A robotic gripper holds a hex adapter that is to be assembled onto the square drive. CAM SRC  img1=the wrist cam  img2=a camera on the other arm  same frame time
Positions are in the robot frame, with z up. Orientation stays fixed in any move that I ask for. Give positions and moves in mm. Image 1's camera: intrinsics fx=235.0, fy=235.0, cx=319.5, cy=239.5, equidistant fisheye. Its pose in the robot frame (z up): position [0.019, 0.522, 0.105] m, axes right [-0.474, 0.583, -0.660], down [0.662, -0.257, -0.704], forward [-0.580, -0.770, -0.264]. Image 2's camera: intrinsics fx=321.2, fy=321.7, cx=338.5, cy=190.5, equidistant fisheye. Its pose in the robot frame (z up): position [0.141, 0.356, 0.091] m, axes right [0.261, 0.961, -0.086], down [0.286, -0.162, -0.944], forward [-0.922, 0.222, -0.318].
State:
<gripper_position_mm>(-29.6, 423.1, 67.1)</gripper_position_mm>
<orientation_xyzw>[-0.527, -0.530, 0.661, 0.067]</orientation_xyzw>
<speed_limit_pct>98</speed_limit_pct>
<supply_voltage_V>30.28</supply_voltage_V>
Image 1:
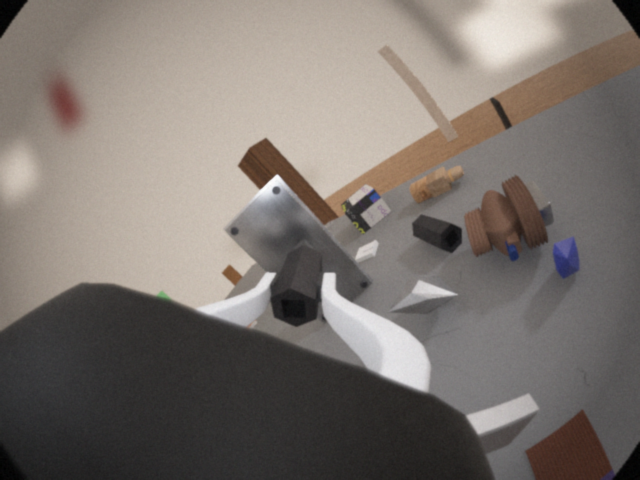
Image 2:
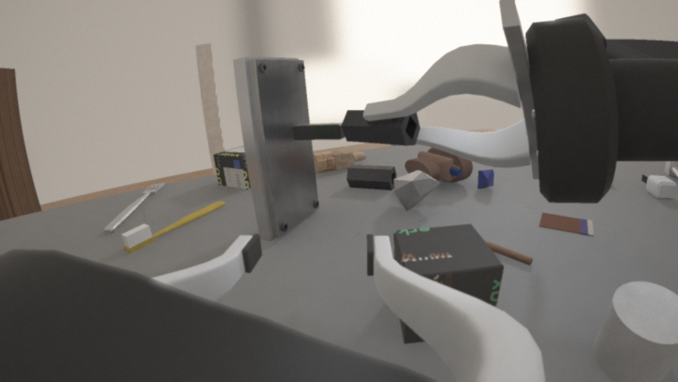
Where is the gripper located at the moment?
(-29.6, 423.1, 67.1)

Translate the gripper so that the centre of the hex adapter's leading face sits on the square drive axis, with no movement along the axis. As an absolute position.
(-29.1, 422.7, 64.1)
